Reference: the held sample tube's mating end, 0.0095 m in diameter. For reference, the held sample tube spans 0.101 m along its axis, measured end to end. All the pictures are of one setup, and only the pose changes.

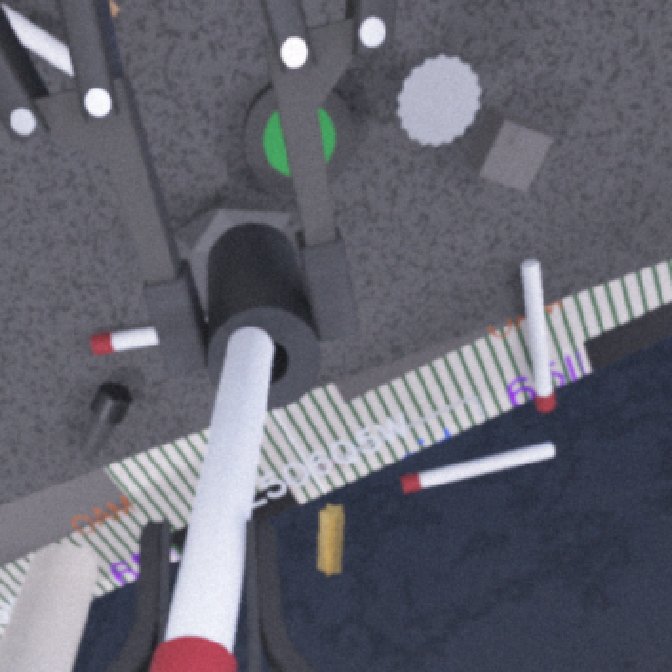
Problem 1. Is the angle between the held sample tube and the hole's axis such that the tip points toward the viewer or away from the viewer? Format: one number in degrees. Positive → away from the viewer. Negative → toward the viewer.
-2
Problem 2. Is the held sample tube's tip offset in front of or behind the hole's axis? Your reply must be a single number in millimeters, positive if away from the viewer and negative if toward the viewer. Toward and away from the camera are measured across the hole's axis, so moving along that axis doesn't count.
-5.1

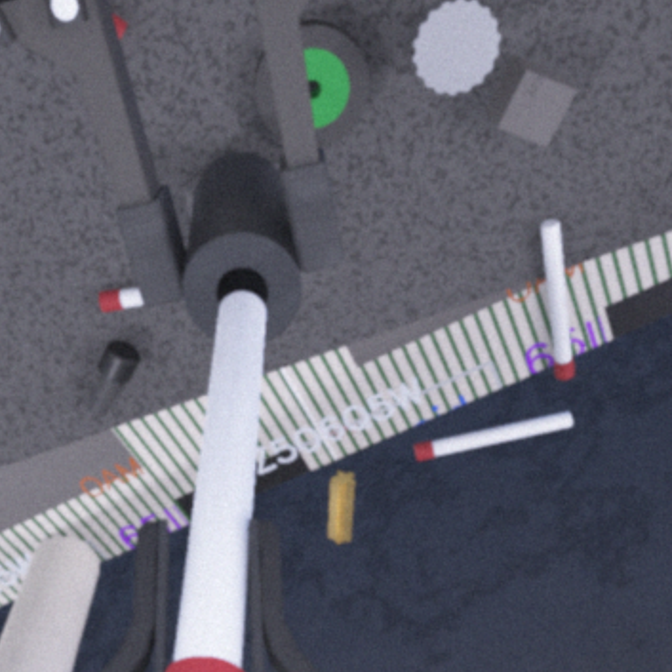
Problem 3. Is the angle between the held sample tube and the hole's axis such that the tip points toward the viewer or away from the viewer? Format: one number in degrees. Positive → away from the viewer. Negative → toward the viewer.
-9
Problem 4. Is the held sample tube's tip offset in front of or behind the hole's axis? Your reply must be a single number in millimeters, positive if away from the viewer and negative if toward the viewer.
+2.3

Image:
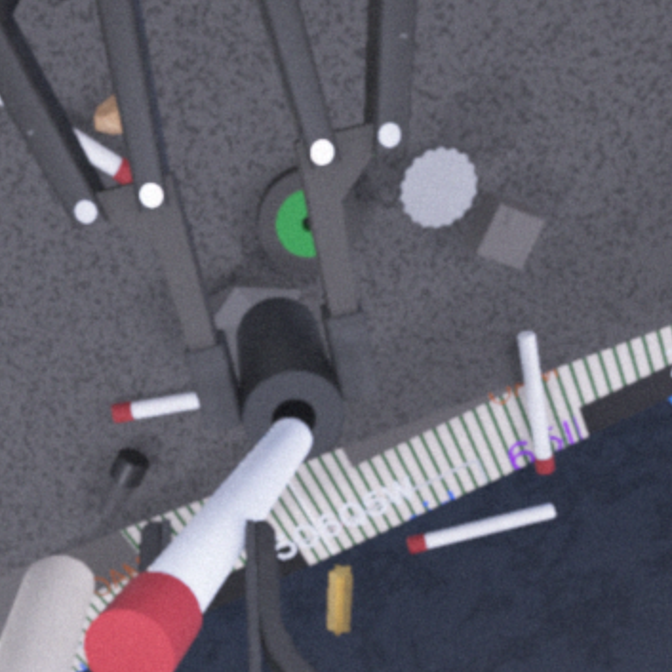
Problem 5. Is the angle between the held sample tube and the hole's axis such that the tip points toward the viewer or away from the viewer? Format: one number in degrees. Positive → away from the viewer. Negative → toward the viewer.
+15
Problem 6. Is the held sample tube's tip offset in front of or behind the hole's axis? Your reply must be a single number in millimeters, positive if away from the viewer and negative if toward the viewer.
-4.1

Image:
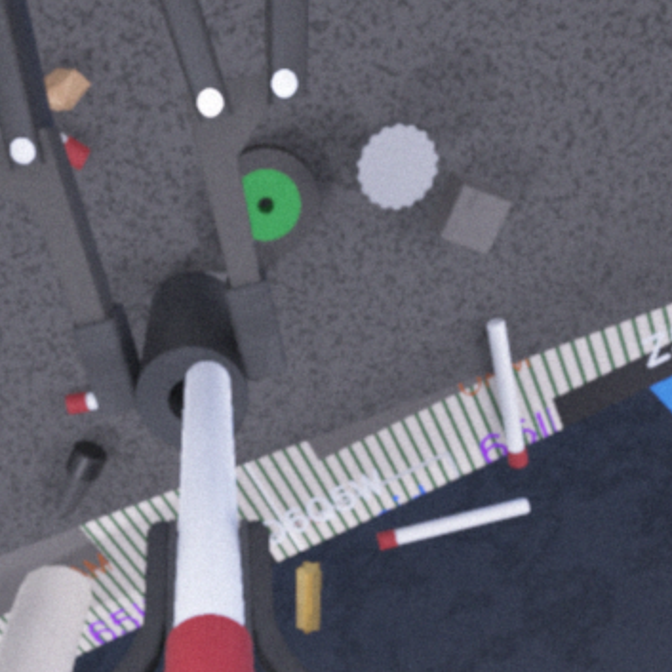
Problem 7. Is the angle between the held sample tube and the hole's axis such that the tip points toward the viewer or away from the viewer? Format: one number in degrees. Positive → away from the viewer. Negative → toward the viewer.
0
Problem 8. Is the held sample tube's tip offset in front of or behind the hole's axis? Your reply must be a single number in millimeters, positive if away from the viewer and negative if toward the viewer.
-5.3
